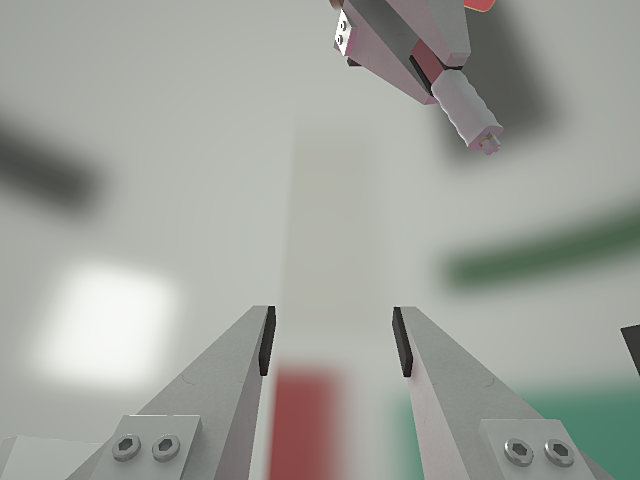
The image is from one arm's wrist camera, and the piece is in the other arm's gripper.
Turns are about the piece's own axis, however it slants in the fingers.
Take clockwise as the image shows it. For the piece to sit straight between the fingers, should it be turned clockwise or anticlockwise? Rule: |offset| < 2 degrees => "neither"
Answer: anticlockwise

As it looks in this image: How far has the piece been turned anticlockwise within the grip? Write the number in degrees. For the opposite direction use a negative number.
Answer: -16.3

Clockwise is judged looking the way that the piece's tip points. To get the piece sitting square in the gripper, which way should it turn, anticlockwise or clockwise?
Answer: clockwise
